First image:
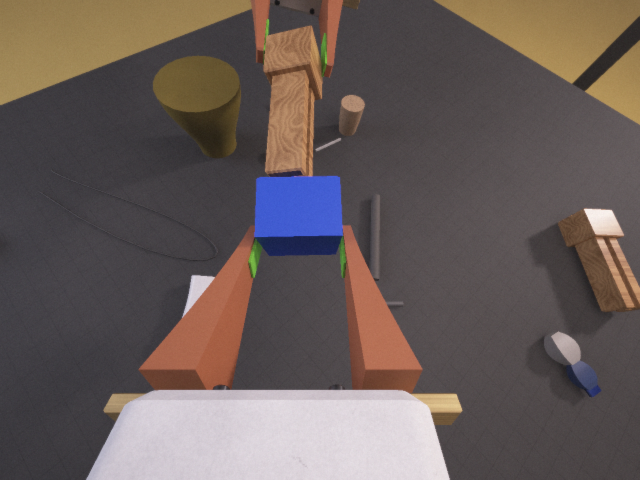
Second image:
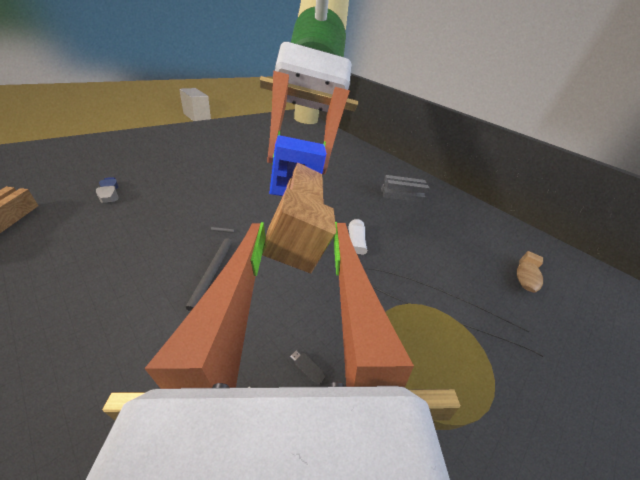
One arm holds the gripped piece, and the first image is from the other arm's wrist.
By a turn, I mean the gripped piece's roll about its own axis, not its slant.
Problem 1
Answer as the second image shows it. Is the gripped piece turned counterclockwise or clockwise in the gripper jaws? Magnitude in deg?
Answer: 27° clockwise
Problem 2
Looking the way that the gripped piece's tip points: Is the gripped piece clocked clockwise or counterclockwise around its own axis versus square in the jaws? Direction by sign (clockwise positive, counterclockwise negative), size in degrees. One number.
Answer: +27
